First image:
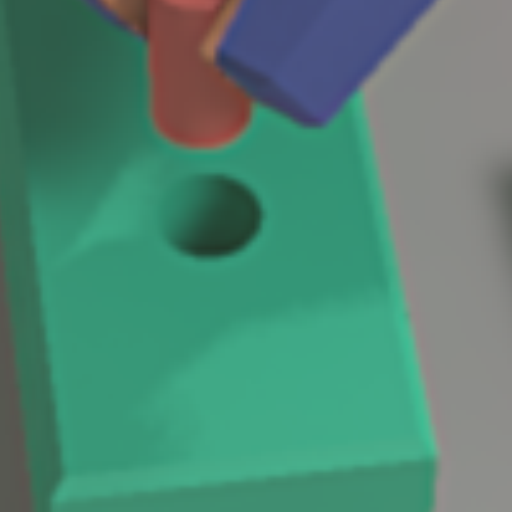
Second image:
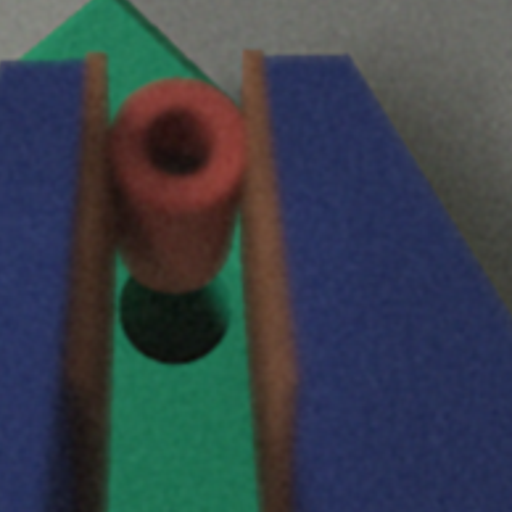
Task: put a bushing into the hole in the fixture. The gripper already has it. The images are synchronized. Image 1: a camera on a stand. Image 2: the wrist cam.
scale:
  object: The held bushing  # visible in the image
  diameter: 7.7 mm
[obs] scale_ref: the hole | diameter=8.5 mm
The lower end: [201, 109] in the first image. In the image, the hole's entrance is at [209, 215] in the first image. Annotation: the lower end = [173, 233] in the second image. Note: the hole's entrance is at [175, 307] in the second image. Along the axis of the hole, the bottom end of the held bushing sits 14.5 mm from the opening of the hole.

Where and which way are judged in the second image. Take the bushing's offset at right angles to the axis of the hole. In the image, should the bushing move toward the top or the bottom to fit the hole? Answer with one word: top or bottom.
bottom
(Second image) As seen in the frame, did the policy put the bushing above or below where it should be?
Above
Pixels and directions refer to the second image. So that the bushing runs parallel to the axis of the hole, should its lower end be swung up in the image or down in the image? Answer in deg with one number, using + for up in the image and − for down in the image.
0
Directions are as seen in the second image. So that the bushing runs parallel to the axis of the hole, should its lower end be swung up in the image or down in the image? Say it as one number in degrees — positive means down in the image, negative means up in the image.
0
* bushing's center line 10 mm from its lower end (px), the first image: [199, 23]
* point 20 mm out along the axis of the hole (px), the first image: [210, 52]
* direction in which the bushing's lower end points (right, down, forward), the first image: [-0.01, 0.71, 0.70]
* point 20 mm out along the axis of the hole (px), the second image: [174, 225]
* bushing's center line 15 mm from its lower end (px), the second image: [178, 150]
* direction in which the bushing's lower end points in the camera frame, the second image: [-0.02, 0.46, 0.89]
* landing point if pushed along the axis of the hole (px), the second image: [174, 291]
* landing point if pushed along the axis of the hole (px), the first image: [200, 225]
